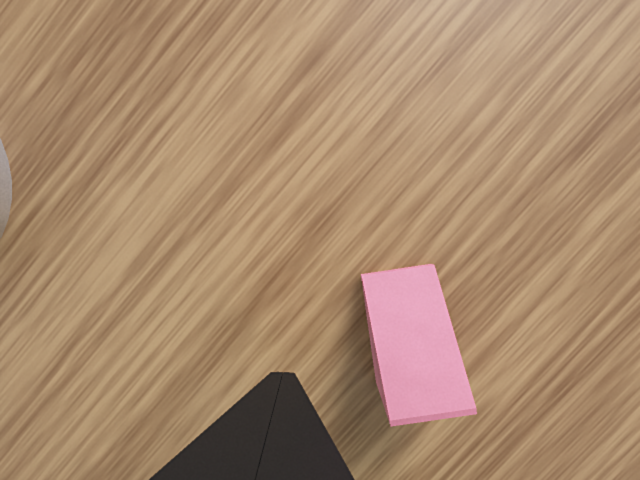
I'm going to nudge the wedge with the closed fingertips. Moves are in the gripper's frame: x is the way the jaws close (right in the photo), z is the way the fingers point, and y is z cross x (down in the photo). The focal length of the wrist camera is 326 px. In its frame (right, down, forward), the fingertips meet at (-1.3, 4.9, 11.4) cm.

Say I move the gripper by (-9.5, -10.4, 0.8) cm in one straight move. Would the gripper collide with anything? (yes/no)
no

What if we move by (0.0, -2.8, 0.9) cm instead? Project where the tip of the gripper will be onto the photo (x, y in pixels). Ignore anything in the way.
(288, 293)
